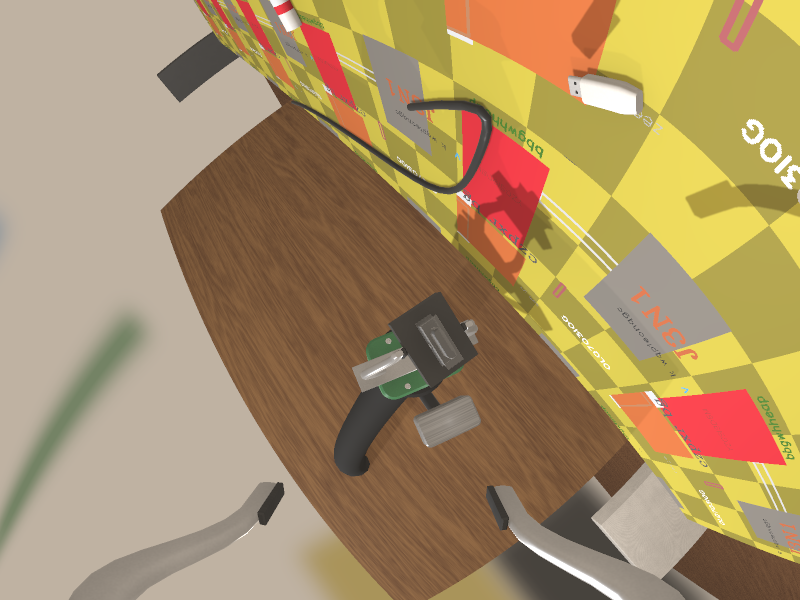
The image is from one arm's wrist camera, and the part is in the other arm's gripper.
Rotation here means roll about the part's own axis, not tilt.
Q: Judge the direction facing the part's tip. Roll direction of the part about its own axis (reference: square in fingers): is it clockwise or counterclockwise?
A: Counterclockwise
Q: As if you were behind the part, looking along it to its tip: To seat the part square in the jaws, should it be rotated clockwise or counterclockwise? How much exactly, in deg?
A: 11.8 degrees counterclockwise
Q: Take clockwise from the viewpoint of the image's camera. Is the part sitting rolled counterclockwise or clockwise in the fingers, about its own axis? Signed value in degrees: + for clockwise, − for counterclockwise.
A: -11.8
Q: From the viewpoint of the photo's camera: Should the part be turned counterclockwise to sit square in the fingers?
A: No
